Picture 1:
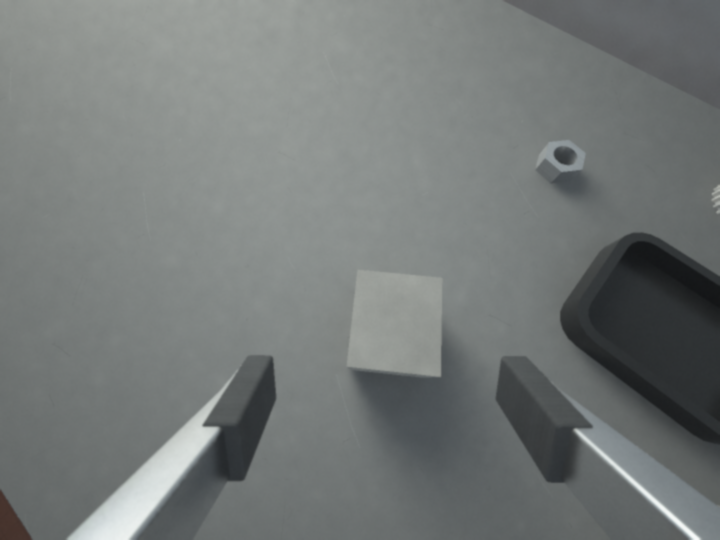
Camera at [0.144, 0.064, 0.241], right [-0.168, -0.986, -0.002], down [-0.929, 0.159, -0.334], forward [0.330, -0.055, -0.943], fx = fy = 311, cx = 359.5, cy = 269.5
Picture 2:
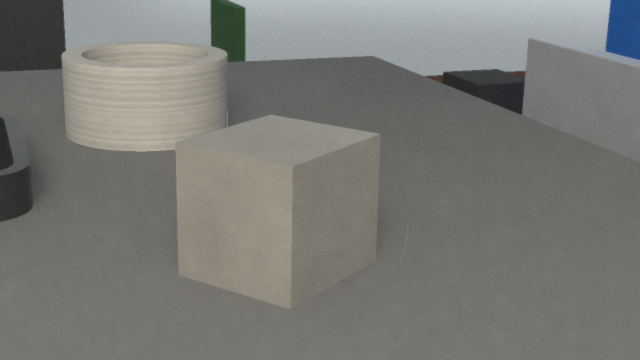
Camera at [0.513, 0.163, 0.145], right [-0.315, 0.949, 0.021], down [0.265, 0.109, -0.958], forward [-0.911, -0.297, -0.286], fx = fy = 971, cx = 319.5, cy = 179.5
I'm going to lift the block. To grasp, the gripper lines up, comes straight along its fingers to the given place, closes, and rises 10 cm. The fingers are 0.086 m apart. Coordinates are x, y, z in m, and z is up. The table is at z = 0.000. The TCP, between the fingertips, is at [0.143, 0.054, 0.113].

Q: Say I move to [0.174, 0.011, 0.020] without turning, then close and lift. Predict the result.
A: A finger hits the block on the way in.

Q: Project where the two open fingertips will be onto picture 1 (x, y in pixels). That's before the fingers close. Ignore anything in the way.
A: [365, 322] and [486, 322]
